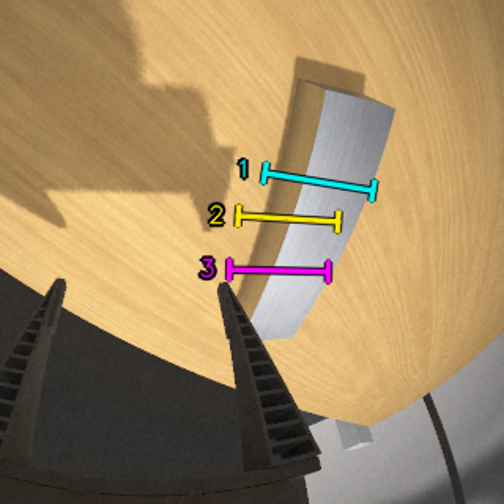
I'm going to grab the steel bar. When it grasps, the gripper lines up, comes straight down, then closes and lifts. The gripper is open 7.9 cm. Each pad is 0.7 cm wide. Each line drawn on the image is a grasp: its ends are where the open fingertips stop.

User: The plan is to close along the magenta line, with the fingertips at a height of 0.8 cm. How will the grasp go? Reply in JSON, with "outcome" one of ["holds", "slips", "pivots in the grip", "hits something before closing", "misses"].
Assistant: {"outcome": "pivots in the grip"}
